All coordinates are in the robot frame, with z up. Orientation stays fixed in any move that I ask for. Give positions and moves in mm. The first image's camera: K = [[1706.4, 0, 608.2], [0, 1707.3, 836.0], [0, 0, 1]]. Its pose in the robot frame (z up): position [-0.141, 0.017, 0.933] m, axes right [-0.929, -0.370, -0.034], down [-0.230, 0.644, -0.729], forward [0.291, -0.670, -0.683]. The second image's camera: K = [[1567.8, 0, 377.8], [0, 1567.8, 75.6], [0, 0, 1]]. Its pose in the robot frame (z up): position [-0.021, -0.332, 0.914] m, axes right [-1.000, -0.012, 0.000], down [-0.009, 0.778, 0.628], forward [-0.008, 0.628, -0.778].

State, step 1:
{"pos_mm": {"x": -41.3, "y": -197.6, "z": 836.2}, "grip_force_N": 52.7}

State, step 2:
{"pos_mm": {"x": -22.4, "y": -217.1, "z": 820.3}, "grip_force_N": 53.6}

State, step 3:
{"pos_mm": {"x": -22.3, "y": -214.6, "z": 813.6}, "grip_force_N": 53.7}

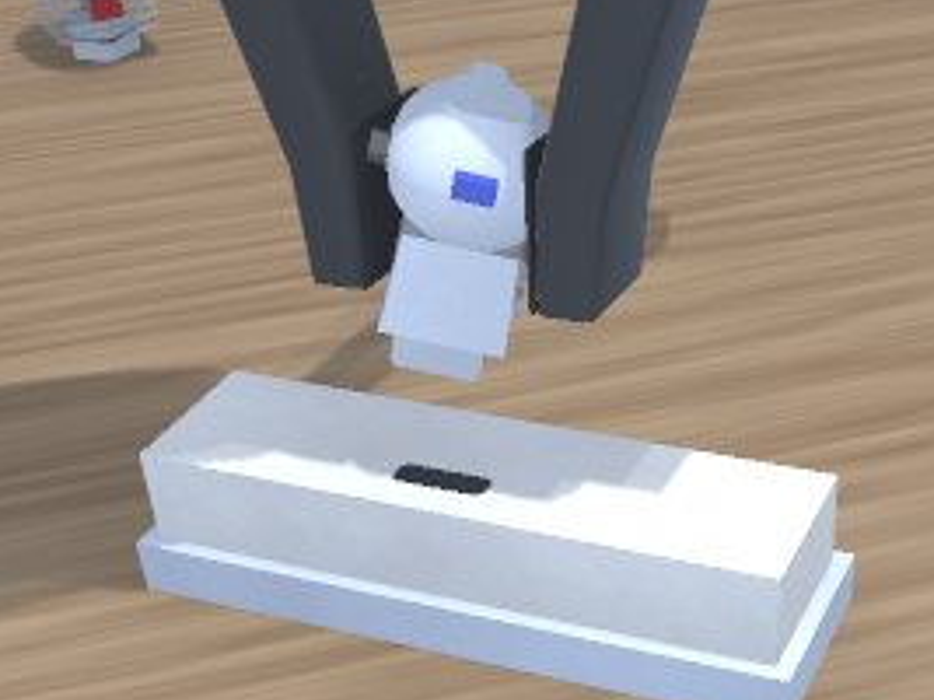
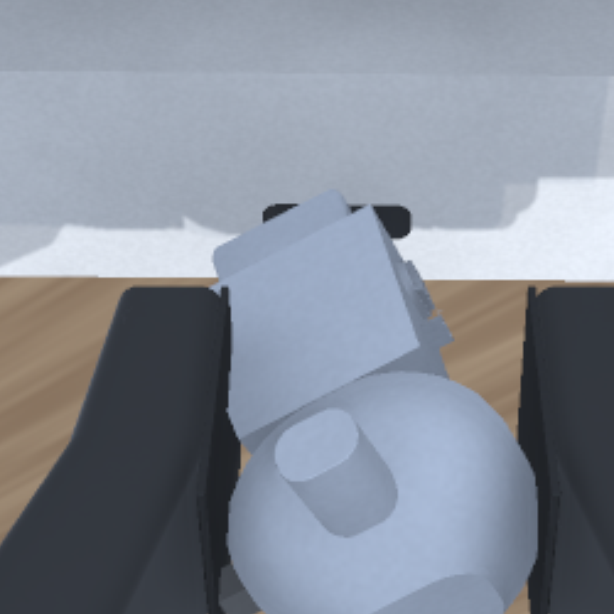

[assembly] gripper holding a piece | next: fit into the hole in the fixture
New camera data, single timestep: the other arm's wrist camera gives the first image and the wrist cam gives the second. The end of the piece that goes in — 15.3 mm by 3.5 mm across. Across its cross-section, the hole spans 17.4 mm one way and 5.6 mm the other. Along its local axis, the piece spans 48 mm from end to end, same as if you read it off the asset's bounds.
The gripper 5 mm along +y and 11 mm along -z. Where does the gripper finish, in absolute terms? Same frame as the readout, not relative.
{"x": -22.3, "y": -209.6, "z": 802.6}
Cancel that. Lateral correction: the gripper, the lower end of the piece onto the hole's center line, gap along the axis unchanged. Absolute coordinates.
{"x": -28.1, "y": -202.4, "z": 813.6}
